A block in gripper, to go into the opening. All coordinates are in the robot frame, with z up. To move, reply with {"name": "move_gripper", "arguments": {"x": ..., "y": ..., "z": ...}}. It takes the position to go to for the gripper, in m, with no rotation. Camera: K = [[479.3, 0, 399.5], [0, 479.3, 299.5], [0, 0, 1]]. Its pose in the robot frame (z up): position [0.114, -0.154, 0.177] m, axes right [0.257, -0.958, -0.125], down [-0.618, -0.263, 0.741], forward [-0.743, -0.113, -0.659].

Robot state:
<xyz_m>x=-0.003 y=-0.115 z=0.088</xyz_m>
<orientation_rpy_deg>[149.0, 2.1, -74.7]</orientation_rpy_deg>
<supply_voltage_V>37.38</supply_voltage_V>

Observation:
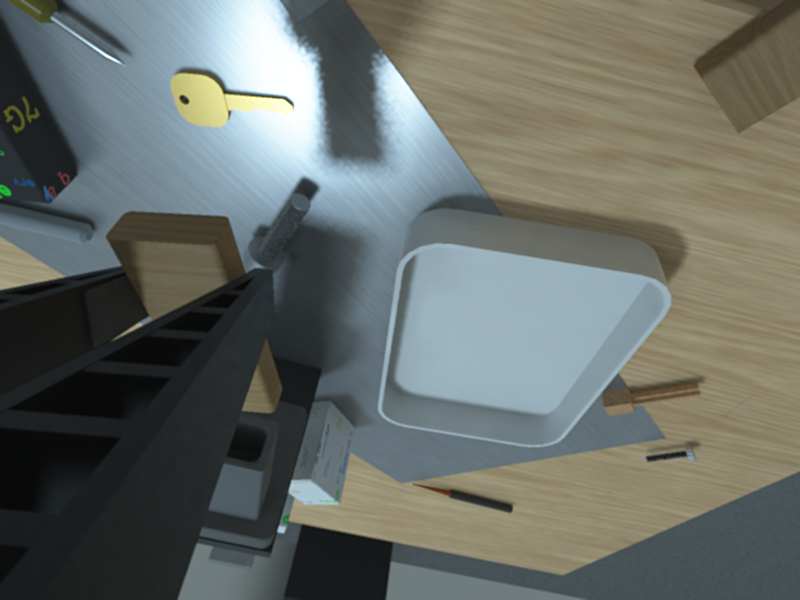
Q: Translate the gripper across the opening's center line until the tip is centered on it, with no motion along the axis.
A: {"name": "move_gripper", "arguments": {"x": -0.003, "y": -0.109, "z": 0.088}}
